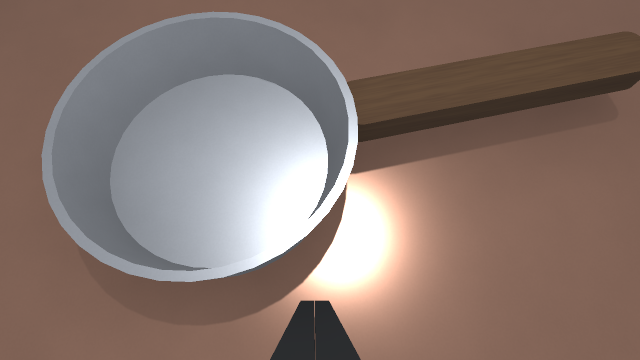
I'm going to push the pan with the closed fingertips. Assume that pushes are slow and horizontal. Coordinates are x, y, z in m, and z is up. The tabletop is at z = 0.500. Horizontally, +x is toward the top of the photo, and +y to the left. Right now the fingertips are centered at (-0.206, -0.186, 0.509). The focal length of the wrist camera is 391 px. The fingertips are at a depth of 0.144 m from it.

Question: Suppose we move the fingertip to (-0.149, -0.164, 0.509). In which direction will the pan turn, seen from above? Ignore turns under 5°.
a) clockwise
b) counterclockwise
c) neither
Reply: c
